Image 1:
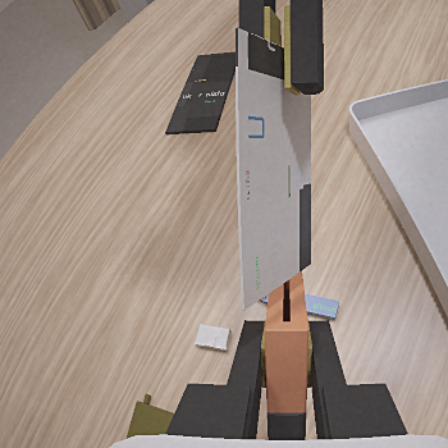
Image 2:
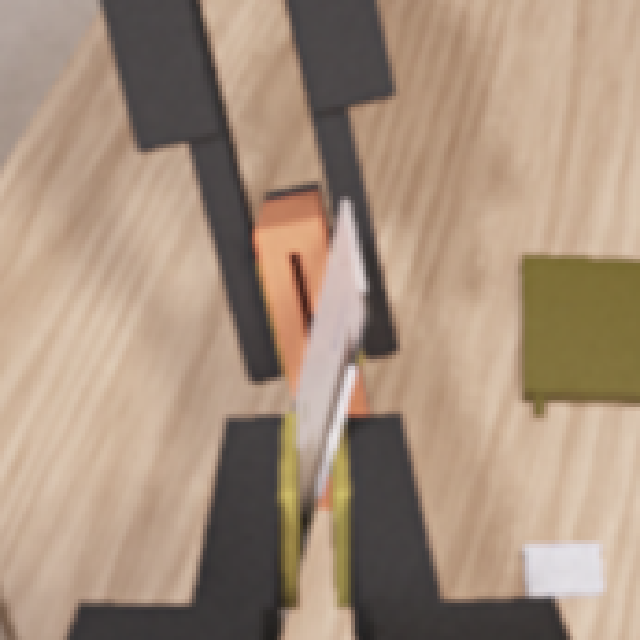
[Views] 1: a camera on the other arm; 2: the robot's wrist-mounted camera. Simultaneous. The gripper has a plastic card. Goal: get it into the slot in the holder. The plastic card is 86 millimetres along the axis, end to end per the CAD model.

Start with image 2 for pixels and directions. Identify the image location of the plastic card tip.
(315, 321)
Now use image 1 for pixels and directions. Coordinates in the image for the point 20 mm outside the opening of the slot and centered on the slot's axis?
(286, 245)
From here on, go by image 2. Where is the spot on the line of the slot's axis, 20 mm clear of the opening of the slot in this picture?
(321, 402)
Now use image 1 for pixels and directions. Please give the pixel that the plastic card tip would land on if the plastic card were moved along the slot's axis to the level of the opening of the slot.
(281, 306)
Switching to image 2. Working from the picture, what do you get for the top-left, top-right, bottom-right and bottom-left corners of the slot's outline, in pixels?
(286, 253), (299, 250), (352, 482), (341, 484)
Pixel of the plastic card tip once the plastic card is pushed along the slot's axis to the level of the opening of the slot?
(315, 310)
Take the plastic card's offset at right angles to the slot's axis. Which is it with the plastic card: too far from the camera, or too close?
Too close to the camera, 14.2 mm.
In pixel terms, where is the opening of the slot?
(320, 371)
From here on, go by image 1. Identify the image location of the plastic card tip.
(281, 284)
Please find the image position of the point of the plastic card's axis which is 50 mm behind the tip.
(280, 147)
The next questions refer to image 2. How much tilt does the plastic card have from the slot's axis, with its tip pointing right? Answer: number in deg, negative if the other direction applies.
-0.4
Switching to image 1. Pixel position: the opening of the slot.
(286, 292)
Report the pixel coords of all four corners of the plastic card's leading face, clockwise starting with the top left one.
(244, 308), (307, 265), (309, 265), (246, 309)
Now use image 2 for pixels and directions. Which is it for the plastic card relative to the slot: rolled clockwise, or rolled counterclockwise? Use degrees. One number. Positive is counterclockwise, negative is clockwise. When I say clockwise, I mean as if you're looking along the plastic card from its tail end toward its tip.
-25.9
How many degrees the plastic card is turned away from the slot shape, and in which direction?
25.9° clockwise
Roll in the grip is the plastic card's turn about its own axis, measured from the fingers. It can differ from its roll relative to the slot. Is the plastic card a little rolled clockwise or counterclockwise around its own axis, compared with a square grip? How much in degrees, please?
clockwise, 14.2°
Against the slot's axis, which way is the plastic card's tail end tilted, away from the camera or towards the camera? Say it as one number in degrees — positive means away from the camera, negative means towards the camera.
0.1
